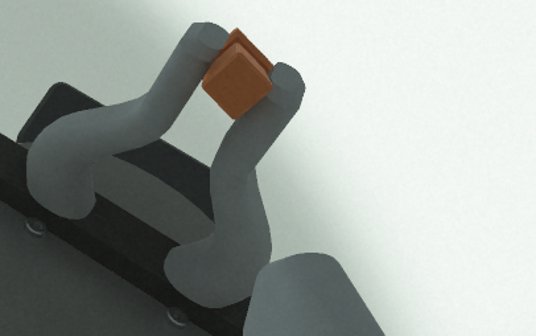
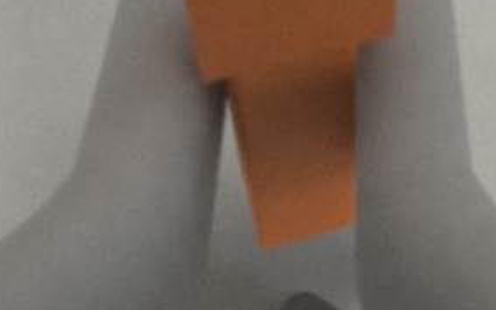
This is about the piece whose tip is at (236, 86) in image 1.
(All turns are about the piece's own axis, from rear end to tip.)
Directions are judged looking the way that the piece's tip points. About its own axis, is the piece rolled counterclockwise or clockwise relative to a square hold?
Counterclockwise
